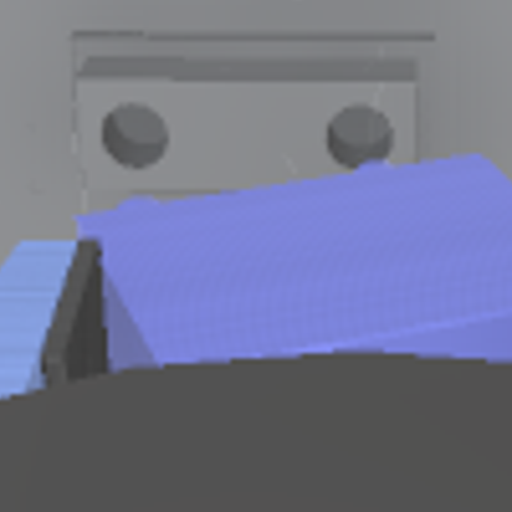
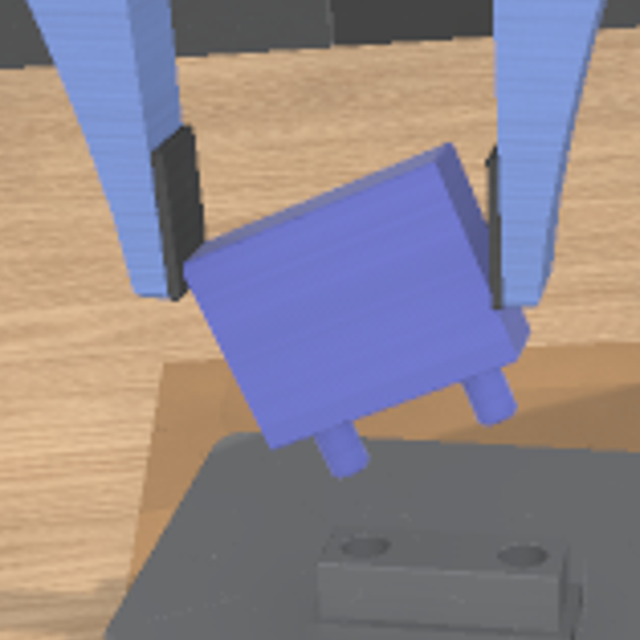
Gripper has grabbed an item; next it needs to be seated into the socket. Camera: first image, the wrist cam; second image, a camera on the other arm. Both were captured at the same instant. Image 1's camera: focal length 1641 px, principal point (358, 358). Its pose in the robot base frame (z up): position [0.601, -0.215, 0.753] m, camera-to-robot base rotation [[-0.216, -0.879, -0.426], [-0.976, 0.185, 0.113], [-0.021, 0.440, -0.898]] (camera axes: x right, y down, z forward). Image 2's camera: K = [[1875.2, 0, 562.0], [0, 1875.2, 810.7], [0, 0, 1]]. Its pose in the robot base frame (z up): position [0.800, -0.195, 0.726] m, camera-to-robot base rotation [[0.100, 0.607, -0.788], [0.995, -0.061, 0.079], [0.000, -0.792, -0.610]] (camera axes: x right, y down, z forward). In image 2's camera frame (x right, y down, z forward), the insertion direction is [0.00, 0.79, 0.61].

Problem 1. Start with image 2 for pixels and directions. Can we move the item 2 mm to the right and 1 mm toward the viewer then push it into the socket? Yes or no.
No. Tilt the item's rear end 21 deg to the right and 11 deg toward the viewer, pivoting on its leading end. Then make that move, and guide it straight in.

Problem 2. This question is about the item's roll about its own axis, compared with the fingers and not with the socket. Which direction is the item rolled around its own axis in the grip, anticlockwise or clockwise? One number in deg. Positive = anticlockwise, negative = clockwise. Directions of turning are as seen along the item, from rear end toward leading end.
-1

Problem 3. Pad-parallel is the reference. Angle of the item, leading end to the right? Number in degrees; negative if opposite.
22
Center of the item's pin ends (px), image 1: (256, 203)
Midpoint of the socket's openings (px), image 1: (246, 138)
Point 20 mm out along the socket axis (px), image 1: (230, 204)
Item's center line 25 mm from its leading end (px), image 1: (350, 324)
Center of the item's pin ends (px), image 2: (425, 444)
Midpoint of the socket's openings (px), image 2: (444, 550)
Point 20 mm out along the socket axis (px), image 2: (438, 429)
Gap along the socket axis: 17 mm
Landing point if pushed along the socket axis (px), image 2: (430, 545)
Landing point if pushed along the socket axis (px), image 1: (268, 147)

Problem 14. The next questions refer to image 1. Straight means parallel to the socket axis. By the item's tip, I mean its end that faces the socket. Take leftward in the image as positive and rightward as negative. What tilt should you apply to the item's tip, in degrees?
-24°

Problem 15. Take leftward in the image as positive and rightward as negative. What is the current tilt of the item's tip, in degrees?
24°

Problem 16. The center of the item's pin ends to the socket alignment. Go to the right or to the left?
Left
